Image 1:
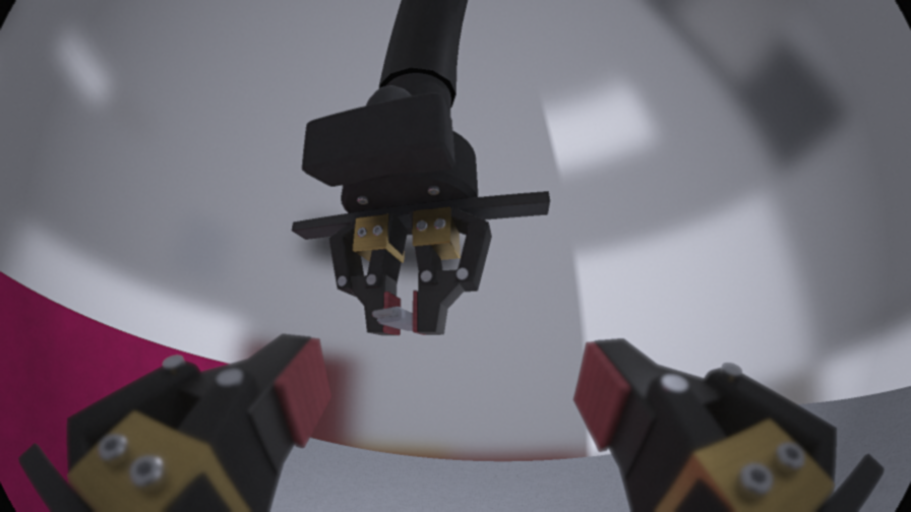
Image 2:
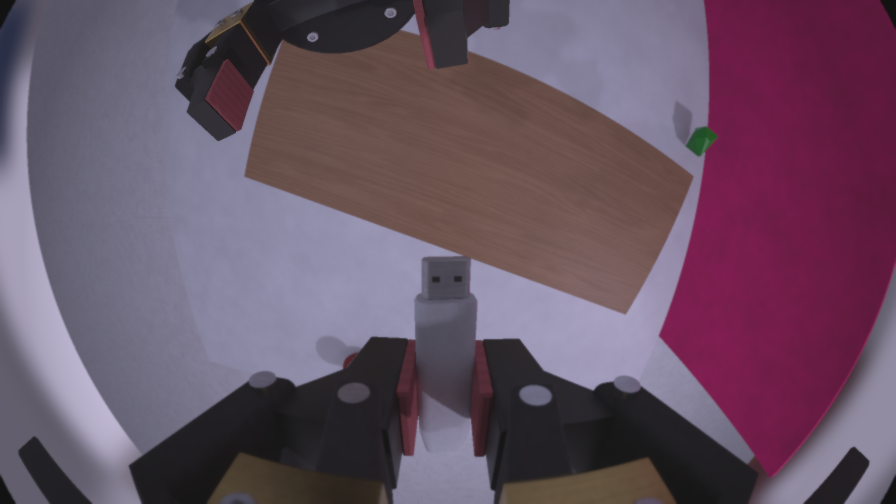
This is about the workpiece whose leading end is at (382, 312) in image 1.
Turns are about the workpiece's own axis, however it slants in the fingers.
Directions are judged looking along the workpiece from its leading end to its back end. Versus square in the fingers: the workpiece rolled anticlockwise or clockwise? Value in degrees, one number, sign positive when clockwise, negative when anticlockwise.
-7
